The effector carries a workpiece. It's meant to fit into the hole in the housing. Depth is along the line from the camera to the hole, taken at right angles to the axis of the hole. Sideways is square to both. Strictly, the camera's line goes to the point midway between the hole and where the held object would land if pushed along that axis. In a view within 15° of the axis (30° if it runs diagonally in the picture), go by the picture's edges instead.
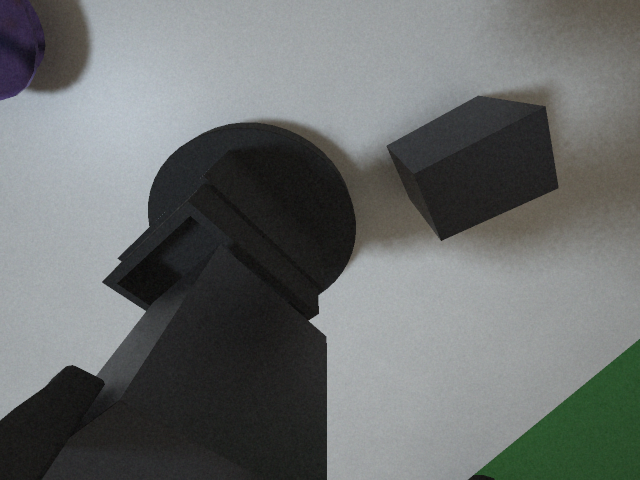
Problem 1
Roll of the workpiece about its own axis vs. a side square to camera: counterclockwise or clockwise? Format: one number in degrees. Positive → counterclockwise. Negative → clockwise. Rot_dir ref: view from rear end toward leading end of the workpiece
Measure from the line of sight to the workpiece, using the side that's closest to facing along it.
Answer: -28
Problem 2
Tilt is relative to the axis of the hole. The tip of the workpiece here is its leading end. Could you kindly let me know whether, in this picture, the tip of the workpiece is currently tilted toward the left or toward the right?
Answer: The tip is tilted toward the right.
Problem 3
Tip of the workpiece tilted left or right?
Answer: Right
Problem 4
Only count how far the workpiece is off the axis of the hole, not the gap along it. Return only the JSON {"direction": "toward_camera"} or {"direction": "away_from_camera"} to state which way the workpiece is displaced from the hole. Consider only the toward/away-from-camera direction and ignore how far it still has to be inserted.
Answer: {"direction": "toward_camera"}
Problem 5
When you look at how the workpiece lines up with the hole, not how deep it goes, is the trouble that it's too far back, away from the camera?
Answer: No
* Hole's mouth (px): (214, 299)
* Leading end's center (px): (242, 319)
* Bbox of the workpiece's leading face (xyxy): [153, 244, 326, 377]
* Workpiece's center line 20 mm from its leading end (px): (224, 371)
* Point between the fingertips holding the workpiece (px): (198, 437)
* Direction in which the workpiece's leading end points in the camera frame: [0.02, -0.47, 0.88]
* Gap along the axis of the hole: 1.30 cm
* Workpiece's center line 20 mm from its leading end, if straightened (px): (227, 372)
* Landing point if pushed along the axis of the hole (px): (249, 294)
